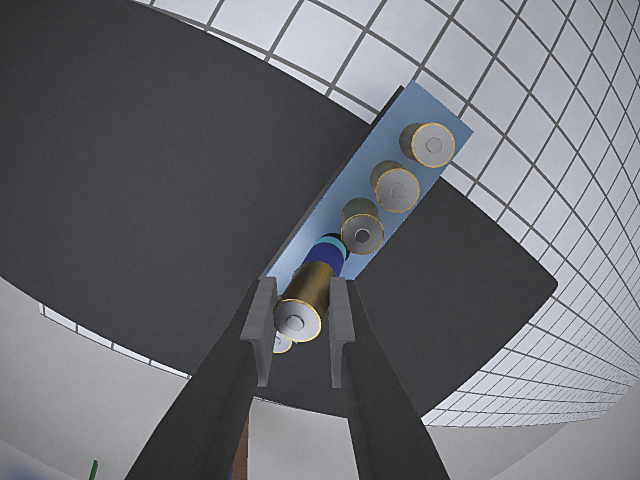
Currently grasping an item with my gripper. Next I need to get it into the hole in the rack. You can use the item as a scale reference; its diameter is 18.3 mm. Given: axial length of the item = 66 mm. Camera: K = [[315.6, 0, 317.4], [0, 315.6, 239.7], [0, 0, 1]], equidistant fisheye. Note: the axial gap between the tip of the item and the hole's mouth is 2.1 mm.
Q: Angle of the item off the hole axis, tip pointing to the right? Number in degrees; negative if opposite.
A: 6
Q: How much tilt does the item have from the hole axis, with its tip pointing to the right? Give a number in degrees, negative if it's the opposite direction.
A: 6
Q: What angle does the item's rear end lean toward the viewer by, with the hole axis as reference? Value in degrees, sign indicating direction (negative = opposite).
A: -1
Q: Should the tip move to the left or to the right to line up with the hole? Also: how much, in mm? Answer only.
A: 1.8 mm right
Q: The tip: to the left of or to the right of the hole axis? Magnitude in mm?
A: 1.8 mm left
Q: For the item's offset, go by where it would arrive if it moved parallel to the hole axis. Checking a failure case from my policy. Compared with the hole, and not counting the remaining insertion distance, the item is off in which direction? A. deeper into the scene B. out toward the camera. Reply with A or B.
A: A
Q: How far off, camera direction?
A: 0.9 mm too far from the camera.
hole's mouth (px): (333, 249)
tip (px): (329, 251)
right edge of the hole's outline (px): (350, 252)
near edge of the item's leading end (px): (331, 236)
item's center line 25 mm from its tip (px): (319, 272)
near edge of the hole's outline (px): (335, 233)
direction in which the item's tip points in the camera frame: [0.21, -0.34, 0.92]
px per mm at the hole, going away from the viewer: 1.7
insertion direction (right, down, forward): [0.10, -0.34, 0.93]
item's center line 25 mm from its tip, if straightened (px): (325, 272)
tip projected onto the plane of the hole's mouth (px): (329, 250)
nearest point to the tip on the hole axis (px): (332, 250)
